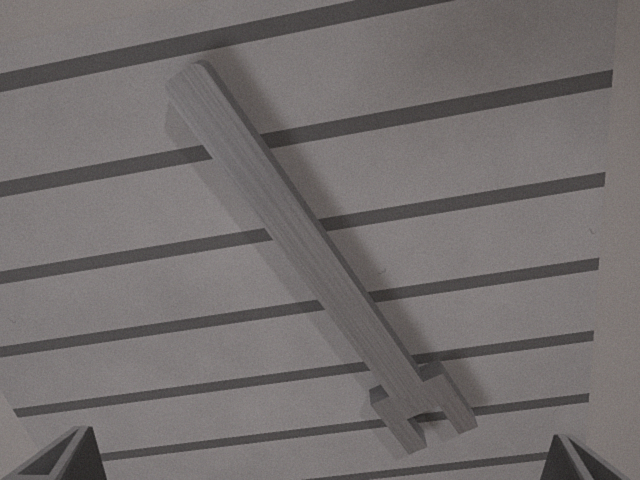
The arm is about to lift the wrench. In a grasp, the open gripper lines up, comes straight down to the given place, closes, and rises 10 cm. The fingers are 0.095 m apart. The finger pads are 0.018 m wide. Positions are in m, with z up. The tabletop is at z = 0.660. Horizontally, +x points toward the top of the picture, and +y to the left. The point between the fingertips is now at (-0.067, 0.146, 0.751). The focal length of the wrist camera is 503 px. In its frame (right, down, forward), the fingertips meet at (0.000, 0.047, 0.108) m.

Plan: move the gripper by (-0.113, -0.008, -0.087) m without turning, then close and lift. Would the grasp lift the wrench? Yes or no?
No

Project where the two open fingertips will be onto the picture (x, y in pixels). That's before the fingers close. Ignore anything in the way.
(240, 467) and (442, 470)

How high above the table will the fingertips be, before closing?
0.004 m

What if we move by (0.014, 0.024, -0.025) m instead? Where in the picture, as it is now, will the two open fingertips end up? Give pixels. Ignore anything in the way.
(32, 332) and (418, 338)

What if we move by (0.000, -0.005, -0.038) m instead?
(172, 341) and (509, 347)
